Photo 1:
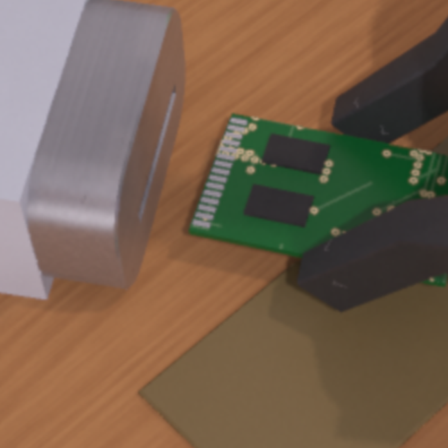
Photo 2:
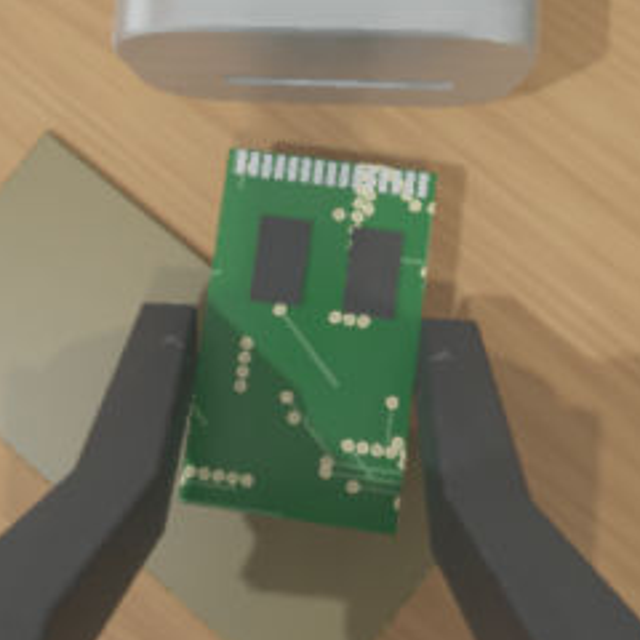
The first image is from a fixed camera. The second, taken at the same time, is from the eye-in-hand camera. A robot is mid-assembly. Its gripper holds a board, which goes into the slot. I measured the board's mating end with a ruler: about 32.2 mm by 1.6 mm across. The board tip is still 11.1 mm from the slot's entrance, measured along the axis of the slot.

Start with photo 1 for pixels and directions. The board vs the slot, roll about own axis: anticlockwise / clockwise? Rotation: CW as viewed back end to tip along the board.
Clockwise
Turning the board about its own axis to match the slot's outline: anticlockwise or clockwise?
Anticlockwise
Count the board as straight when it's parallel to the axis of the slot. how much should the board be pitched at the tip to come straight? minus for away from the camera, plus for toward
+3.9°
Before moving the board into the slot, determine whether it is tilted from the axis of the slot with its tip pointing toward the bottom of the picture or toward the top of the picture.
Up
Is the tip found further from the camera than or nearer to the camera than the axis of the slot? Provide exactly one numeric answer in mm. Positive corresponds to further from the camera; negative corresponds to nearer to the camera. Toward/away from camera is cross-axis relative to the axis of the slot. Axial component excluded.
3.7
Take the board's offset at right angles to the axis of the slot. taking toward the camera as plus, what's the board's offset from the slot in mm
-3.7 mm
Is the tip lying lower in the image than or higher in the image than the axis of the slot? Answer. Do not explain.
Lower
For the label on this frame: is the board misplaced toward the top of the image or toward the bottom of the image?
Bottom
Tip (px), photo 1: [210, 172]
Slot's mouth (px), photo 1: [157, 151]
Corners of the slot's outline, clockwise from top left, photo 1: [174, 86], [175, 93], [140, 219], [139, 213]
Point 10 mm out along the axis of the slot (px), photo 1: [204, 158]
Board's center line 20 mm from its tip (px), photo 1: [302, 190]
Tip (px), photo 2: [332, 160]
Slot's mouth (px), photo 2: [336, 82]
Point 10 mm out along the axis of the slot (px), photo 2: [333, 148]
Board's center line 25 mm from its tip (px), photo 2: [311, 321]
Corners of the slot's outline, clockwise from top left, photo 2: [226, 77], [448, 83], [446, 88], [229, 81]
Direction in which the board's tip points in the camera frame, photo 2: [0.14, -0.98, 0.11]
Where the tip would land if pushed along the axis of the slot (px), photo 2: [335, 90]
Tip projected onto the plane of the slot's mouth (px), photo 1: [159, 164]
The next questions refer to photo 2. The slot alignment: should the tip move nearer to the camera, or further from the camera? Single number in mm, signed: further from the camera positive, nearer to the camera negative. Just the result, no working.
-4.6
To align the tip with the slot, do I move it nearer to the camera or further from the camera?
Nearer
